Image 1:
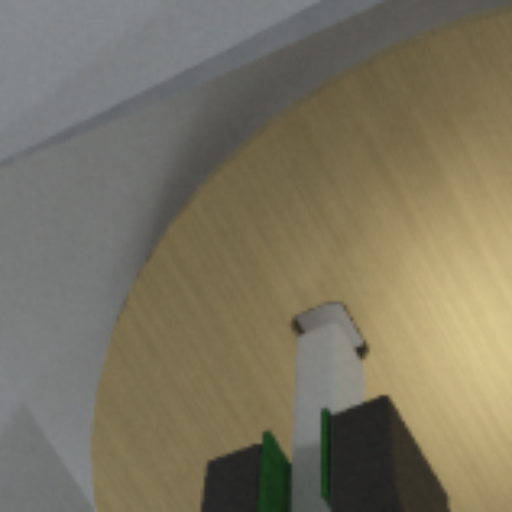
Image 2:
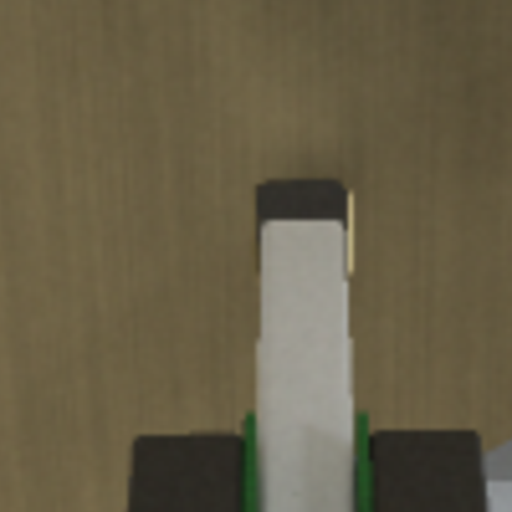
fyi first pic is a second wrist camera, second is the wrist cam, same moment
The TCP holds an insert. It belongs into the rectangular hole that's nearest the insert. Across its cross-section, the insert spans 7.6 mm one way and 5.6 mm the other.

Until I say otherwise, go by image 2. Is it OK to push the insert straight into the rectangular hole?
Yes. It's lined up and straight, so push it straight in.
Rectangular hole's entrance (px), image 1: (329,337)
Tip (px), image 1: (330,353)
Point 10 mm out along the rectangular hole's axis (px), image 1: (330,379)
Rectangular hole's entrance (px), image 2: (302,235)
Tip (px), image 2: (303,265)
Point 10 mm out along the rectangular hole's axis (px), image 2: (304,316)
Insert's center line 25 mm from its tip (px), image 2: (307,493)
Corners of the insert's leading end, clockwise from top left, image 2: (260,217), (344,215), (345,311), (263,313)
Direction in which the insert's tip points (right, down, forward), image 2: [-0.01, -0.64, 0.76]
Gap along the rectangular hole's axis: 3.8 mm
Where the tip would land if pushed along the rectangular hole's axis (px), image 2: (302,235)
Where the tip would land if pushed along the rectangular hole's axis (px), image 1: (329,337)
